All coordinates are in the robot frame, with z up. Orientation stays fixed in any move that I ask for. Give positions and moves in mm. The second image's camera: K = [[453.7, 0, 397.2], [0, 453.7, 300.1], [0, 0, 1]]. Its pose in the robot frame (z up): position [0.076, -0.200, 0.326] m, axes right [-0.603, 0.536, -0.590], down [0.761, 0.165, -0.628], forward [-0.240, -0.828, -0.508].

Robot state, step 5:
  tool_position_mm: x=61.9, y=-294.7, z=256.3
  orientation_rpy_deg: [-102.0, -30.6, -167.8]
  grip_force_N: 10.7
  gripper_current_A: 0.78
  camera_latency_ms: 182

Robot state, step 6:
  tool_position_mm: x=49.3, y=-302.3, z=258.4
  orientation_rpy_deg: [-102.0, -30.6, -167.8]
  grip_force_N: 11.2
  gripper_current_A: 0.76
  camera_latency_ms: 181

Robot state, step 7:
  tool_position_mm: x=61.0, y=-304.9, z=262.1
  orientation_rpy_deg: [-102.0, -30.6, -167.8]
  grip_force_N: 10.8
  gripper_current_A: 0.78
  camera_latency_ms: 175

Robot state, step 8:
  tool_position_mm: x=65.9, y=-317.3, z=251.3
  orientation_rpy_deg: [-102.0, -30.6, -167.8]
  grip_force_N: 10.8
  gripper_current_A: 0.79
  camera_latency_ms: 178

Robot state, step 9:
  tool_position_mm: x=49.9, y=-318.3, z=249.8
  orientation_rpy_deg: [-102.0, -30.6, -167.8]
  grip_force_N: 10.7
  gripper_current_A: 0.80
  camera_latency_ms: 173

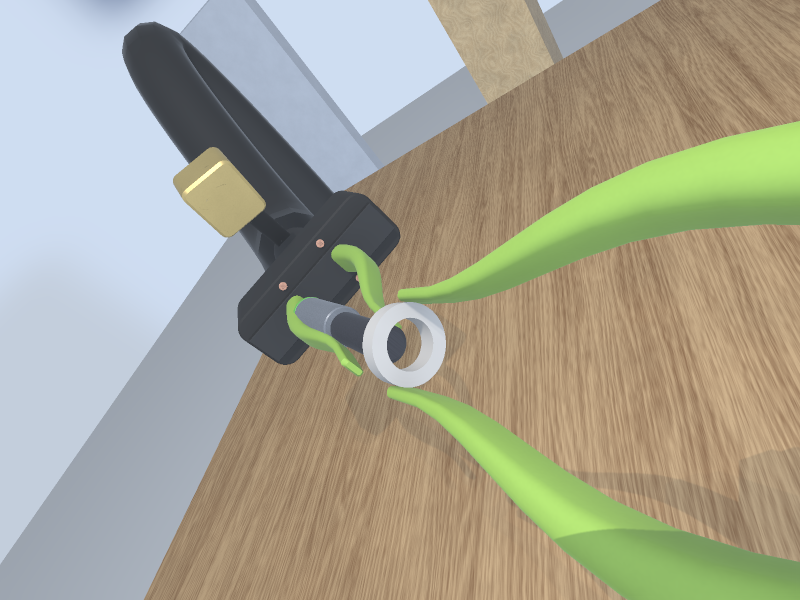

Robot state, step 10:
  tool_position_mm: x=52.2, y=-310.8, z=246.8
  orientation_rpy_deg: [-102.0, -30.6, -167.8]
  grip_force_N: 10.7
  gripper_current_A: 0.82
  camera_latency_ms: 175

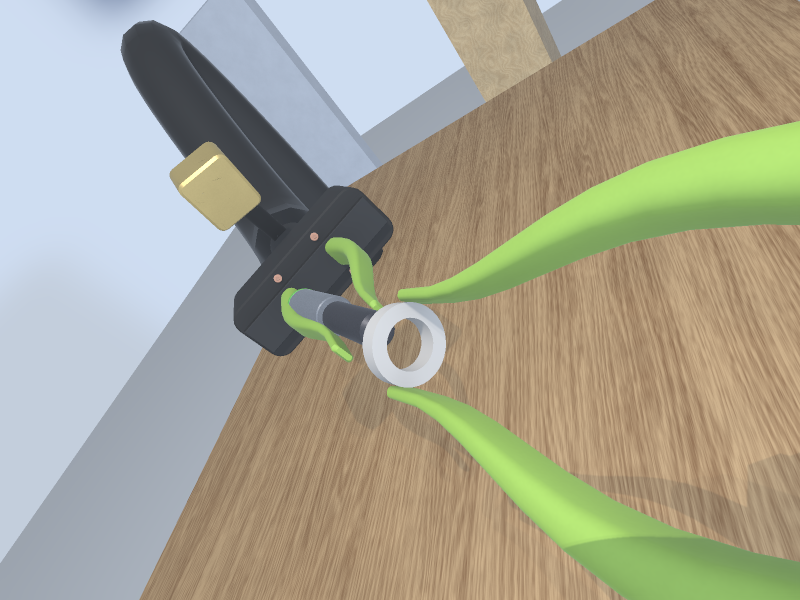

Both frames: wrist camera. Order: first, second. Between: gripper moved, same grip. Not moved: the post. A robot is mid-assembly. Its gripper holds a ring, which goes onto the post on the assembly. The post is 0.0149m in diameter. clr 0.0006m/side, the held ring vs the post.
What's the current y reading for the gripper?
-310.8
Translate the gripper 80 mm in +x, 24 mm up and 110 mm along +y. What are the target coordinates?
x=132.2, y=-200.8, z=270.8
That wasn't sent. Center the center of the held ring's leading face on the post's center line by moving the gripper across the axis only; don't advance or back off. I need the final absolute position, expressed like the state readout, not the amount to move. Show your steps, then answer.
Now at x=52.2, y=-310.8, z=246.8
Move by x=-4.2, y=0.8, z=-6.4
x: 52.2 - 4.2 = 48.0
y: -310.8 + 0.8 = -310.0
z: 246.8 - 6.4 = 240.4
Final answer: x=48.0, y=-310.0, z=240.4
